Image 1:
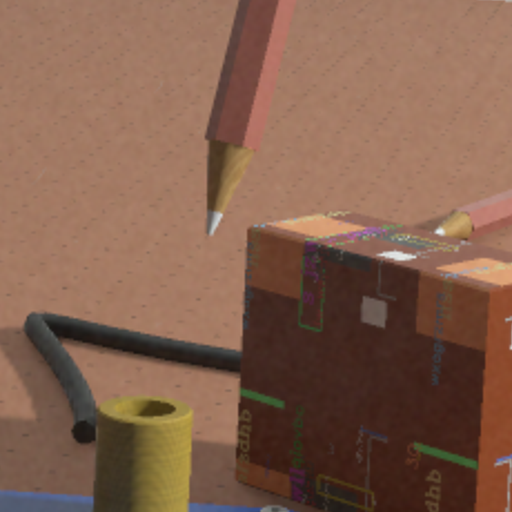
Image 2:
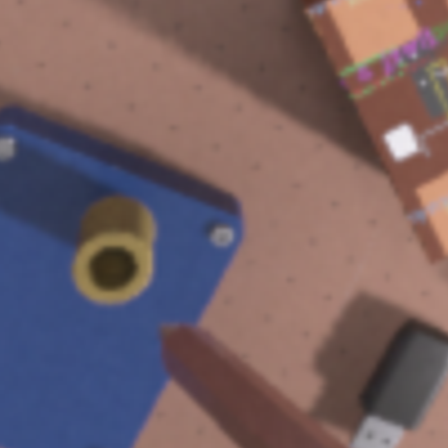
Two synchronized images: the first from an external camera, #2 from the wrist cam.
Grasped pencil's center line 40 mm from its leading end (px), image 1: [261, 26]
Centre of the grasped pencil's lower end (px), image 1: [209, 234]
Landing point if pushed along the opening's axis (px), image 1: [201, 402]
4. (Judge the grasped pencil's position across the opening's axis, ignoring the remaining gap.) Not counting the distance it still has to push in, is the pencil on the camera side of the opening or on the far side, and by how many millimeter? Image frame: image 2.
On the camera side, 2 mm.
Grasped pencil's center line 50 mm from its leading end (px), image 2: [241, 401]
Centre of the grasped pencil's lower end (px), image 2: [161, 327]
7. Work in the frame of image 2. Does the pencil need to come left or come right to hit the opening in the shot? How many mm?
Left, 11 mm
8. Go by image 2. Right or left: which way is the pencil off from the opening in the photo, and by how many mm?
Right, 11 mm
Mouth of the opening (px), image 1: [145, 408]
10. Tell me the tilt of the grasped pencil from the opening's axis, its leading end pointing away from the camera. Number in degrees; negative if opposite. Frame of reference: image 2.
+13
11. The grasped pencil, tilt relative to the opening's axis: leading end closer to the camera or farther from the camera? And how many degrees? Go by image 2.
Farther, 13 deg
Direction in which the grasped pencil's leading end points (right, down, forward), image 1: [-0.22, 0.97, -0.12]
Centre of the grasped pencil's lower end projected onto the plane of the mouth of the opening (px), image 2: [163, 259]
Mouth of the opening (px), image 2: [112, 268]
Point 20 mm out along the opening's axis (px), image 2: [107, 309]
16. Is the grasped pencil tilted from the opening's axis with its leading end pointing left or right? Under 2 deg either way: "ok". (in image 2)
Left
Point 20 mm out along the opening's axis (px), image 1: [149, 303]
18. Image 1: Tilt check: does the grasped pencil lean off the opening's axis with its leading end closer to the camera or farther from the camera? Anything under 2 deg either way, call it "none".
Closer
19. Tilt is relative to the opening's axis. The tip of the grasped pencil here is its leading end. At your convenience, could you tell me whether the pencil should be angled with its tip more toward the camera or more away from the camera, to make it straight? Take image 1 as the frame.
Away
